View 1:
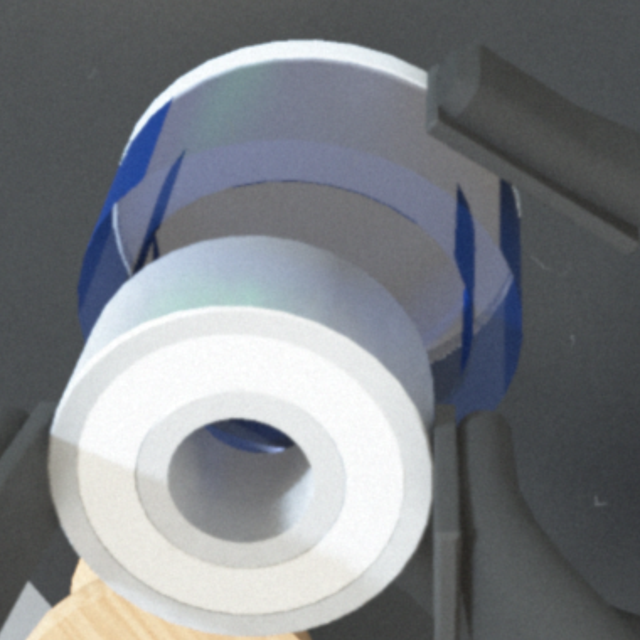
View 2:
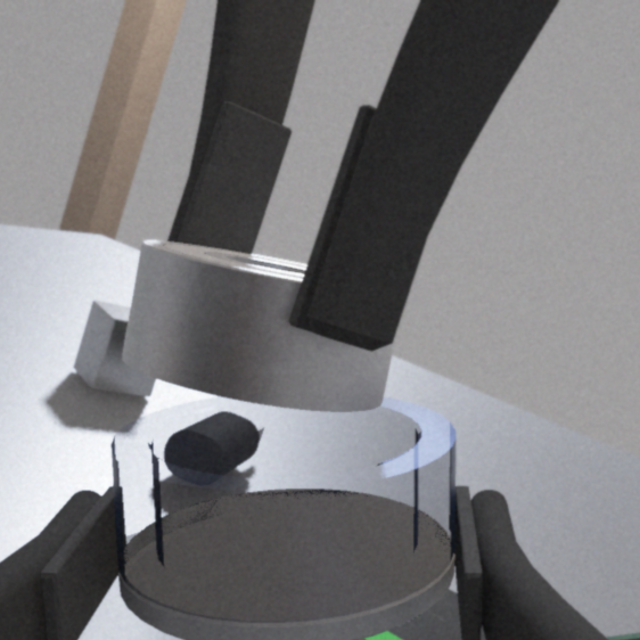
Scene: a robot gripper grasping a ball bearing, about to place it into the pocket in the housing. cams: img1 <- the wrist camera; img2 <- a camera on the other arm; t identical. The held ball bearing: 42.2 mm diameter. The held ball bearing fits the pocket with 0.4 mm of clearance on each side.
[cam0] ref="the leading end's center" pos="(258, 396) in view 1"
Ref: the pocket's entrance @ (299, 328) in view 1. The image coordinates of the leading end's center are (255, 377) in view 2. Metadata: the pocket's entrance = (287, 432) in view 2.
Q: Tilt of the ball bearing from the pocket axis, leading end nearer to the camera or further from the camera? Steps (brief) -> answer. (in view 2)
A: Leading end at (255, 377)
10 mm back along its center line: (266, 317)
If it were straight, that would be at (253, 316)
The difference has a component of 0.6 px further from the camera
At about 1.09 px/mm, that's 0.6 / 1.09 = 0.6 mm
Its rear end leans asin(0.6 / 10) = 3° that way, so its leading end points nearer to the camera
Final answer: Nearer
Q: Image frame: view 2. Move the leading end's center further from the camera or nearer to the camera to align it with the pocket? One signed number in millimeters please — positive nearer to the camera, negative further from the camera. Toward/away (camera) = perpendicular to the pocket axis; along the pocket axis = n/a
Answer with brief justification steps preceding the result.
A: View 2: leading end at (255, 377), pocket at (287, 432)
View 1: leading end at (258, 396), pocket at (299, 328)
Let g be the gap along the axis, d the offset away from view 2's camera, and s the offset to the right in view 2
s ≈ -4.9 mm
In view 2 it looks 9.1 mm out along the axis: 0.96 g + 0.29 d = 9.1
In view 1 it looks -3.4 mm across the axis (right is positive): -0.96 d + 0.29 s = -3.4
Solving: g = 8.9 mm, d = 2.1 mm
Final answer: +2.1
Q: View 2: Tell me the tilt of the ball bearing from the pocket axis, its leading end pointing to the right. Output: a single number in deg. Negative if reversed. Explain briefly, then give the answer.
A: Leading end at (255, 377)
10 mm back along its center line: (266, 317)
If it were straight, that would be at (253, 316)
The difference has a component of 13.0 px to the right
At about 6.29 px/mm, that's 13.0 / 6.29 = 2.1 mm
Its rear end leans asin(2.1 / 10) = 12° that way, so its leading end points to the left
Final answer: -12
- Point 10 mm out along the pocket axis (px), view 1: (289, 382)
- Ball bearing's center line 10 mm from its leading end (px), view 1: (249, 440)
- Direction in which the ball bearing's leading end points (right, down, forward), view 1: [0.01, -0.38, 0.92]
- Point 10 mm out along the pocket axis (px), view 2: (285, 372)
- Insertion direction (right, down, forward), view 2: [0.00, 0.98, 0.20]
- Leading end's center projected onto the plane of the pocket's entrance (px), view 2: (256, 429)
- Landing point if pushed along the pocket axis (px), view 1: (267, 348)
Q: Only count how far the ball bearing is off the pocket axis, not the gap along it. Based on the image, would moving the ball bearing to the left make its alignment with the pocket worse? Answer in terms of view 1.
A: Yes
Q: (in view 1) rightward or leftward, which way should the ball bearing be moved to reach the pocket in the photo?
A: rightward
